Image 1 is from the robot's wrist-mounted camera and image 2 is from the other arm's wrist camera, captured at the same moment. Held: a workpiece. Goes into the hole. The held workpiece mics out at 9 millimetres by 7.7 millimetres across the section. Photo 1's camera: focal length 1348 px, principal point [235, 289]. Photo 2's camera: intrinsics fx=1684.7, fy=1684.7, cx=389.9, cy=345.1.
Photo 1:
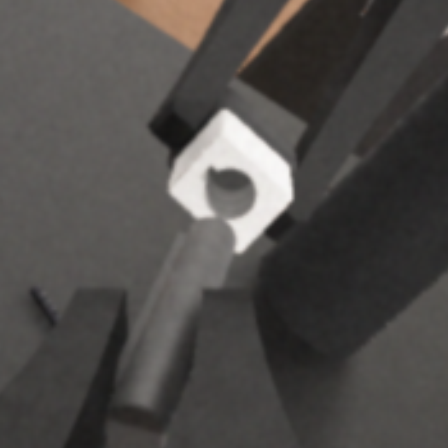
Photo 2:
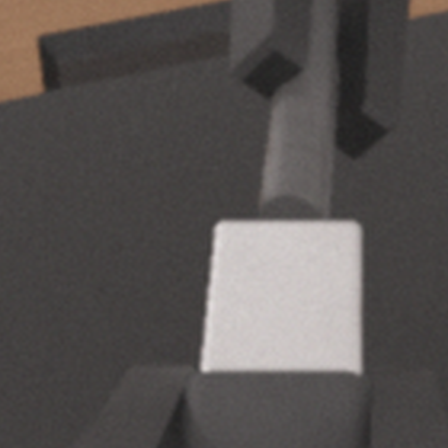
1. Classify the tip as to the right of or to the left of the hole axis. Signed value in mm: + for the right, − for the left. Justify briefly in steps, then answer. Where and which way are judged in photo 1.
Tip at [212, 238], hole at [230, 194]
Gap along the axis ≈ 12.8 mm
Pushed straight in, it lands at [214, 218]
Its miss has a component of 15.9 px to the left
Scale that way ≈ 6.17 px/mm
Offset = 15.9 / 6.17 = 2.6 mm
Answer: -2.6

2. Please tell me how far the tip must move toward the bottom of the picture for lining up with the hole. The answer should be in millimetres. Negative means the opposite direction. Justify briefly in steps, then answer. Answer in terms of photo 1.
Tip at [212, 238], hole at [230, 194]
Gap along the axis ≈ 12.8 mm
Pushed straight in, it lands at [214, 218]
Its miss has a component of 24.6 px toward the bottom of the picture
Scale that way ≈ 6.01 px/mm
Offset = 24.6 / 6.01 = 4.1 mm
Answer: -4.1

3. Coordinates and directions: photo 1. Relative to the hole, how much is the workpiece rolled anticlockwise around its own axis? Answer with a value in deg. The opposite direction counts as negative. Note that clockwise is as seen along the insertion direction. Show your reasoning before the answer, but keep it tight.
Across its tip, its midline runs from [183, 237] to [241, 239]
Matched to the hole, that would run from [190, 219] to [233, 257]
So it's rolled about 43° anticlockwise
Answer: 43

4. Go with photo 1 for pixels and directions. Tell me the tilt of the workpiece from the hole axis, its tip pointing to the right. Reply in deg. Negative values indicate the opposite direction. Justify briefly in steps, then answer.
Tip at [212, 238]
50 mm back along its center line: [148, 394]
If it were straight, that would be at [200, 346]
The difference has a component of 53.3 px to the left
At about 8.4 px/mm, that's 53.3 / 8.4 = 6.3 mm
Its back end leans asin(6.3 / 50) = 7° that way, so its tip points to the right
Answer: 7

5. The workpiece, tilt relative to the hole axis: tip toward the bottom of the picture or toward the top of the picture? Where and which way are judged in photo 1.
Up

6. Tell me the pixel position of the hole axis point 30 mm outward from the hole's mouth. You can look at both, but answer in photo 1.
[227, 241]

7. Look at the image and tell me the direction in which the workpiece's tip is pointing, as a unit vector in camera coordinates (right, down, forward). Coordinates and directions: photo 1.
[0.14, -0.41, 0.90]

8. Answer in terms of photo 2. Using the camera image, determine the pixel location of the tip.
[289, 219]

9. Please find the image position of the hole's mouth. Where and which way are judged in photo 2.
[290, 264]

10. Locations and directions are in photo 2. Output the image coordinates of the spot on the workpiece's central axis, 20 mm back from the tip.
[298, 138]

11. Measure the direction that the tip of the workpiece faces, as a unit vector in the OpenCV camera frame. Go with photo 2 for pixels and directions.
[-0.01, 0.59, -0.81]

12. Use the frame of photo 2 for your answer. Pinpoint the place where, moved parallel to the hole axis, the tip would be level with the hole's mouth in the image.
[285, 294]
